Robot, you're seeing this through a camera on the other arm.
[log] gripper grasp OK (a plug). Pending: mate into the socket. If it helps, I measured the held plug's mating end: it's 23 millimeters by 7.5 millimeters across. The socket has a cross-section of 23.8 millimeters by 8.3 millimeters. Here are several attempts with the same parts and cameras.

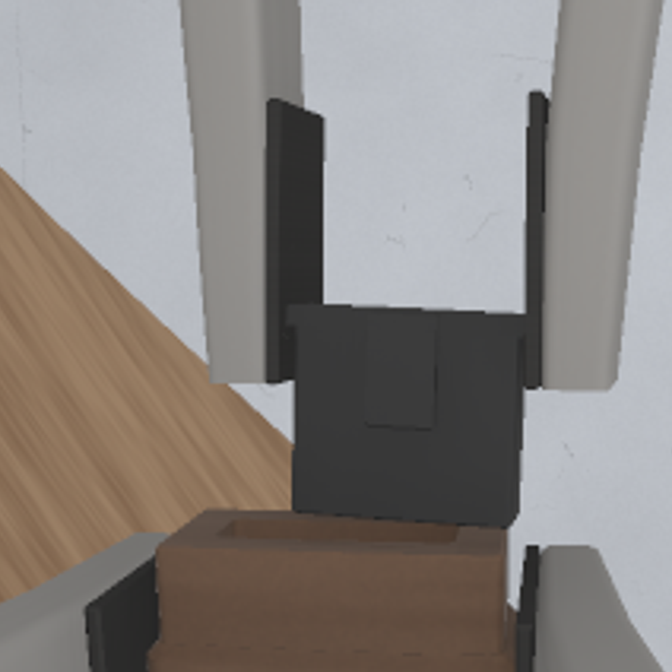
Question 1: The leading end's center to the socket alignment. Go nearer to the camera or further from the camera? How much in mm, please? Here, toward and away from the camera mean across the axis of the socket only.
5.1 mm nearer
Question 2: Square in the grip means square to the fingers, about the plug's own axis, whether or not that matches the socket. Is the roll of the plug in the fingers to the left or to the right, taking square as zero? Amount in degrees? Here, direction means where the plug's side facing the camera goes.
2° right
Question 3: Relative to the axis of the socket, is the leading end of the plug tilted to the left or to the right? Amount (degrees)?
2° left
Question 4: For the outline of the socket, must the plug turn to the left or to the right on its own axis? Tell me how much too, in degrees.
6° right
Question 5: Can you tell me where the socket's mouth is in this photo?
(339, 530)
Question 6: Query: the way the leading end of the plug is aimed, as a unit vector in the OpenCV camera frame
[-0.06, 0.99, 0.16]

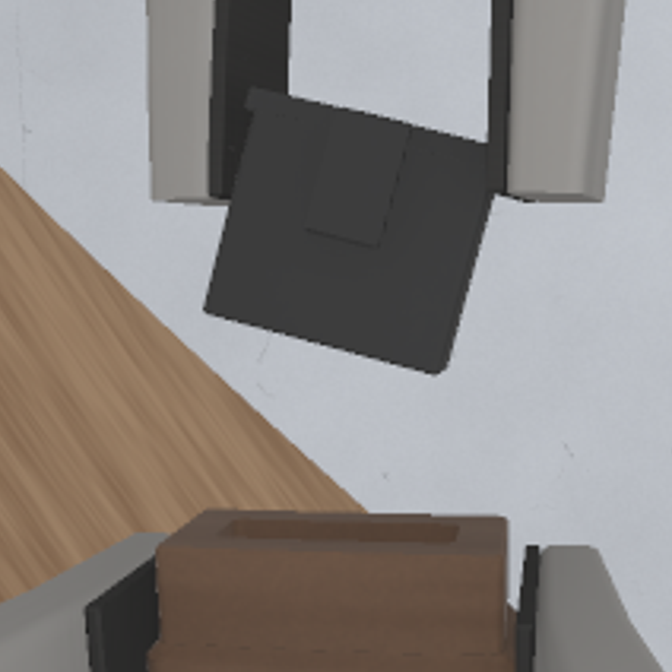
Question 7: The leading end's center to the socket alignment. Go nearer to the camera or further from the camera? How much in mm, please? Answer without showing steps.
3.9 mm further
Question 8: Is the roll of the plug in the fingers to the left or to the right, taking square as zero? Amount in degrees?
10° right
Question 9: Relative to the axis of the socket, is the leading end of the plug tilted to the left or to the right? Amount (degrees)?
14° left
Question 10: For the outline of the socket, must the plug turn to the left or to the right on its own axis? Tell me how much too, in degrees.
2° right
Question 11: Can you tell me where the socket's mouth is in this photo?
(339, 530)
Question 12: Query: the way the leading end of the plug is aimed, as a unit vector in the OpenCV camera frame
[-0.27, 0.95, 0.14]

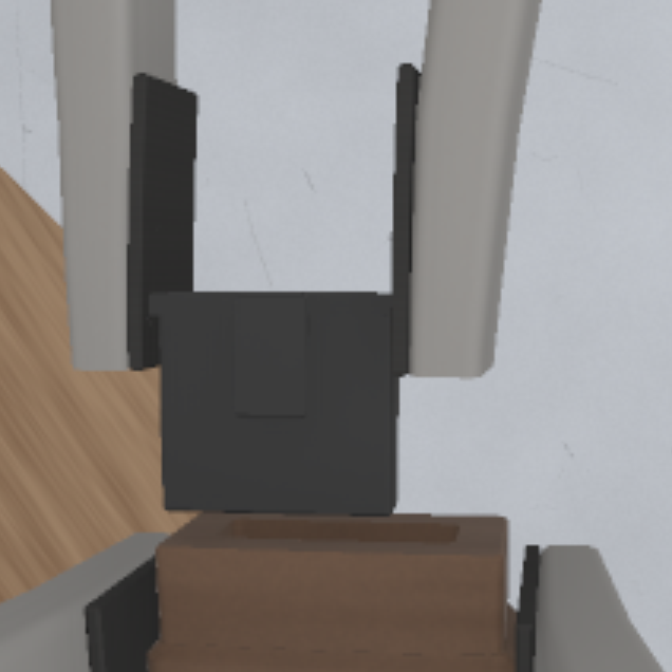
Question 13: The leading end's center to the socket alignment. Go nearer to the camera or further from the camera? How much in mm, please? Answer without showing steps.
1.4 mm nearer
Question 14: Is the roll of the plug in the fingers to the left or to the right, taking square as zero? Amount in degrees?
5° right
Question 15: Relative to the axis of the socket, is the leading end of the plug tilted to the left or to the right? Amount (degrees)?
0°
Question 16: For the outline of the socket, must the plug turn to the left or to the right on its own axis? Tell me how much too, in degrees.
2° left
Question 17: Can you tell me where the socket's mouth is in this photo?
(339, 530)
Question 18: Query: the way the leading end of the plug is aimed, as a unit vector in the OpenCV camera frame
[-0.03, 0.99, 0.17]
